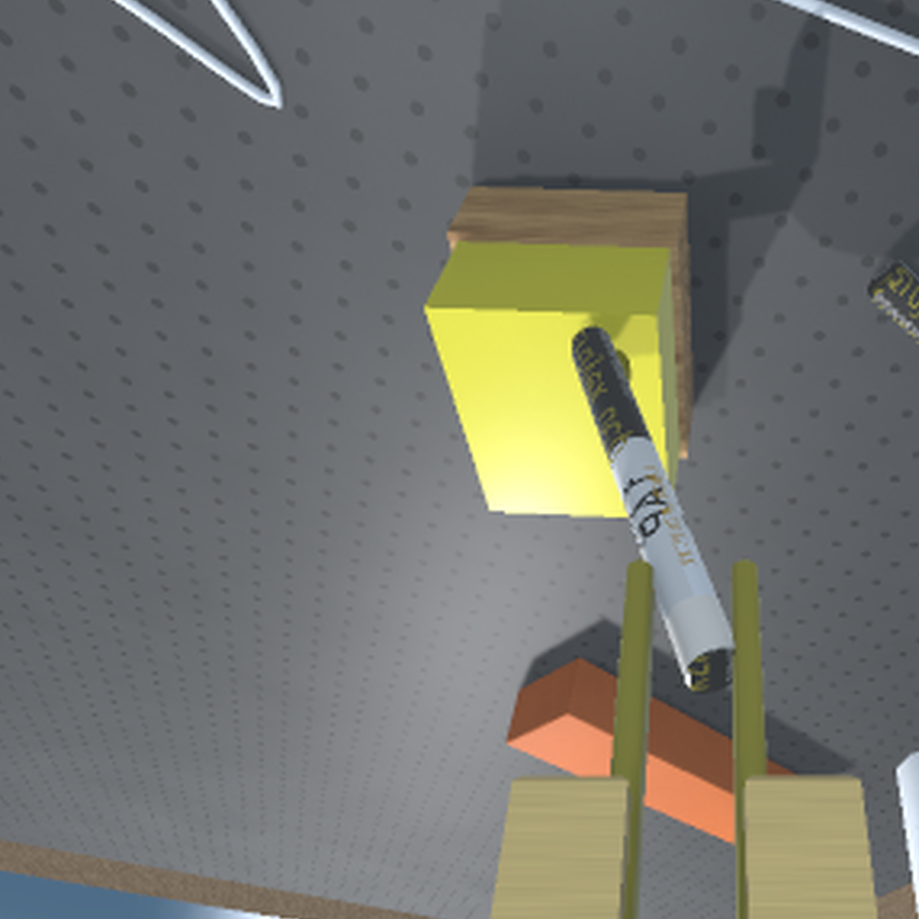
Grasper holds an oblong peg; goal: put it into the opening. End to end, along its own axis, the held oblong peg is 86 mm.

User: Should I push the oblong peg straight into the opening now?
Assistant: No. Swing the oblong peg's tail end 20 degrees left and 8 degrees away from the camera, pivoting on its tip. Shift the oblong peg 5.1 mm right and 6.6 mm away from the camera. Then guide it straight in.

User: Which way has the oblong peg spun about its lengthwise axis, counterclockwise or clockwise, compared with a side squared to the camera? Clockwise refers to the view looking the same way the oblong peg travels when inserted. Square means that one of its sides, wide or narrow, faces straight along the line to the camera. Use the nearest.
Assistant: Clockwise
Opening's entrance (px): (610, 369)
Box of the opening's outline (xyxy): [589, 347, 631, 390]
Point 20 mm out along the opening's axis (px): (596, 428)
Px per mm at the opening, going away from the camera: 3.5
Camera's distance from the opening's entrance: 18.8 cm
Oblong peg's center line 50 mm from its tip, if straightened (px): (545, 521)
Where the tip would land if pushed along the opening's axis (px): (593, 339)
